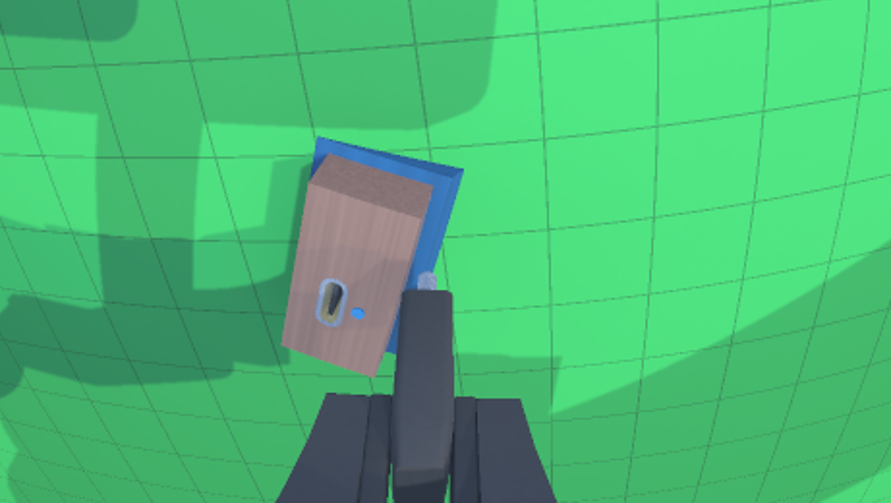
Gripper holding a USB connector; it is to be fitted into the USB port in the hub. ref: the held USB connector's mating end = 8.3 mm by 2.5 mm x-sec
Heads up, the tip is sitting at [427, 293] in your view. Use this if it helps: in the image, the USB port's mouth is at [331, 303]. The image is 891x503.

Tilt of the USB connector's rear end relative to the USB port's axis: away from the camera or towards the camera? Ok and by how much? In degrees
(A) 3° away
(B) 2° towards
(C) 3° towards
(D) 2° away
C
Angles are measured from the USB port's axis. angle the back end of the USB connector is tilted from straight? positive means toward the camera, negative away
+3°
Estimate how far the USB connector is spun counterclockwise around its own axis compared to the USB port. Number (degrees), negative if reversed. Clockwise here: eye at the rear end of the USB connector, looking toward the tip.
11
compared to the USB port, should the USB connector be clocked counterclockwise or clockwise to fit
clockwise
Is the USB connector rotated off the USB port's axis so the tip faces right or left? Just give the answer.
Left
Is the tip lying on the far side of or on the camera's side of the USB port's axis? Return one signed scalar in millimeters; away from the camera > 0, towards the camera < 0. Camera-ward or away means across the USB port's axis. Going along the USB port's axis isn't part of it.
-12
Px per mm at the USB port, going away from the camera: 4.6
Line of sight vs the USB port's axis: 46°
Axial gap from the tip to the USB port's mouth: 3 mm
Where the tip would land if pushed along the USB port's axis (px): [431, 281]
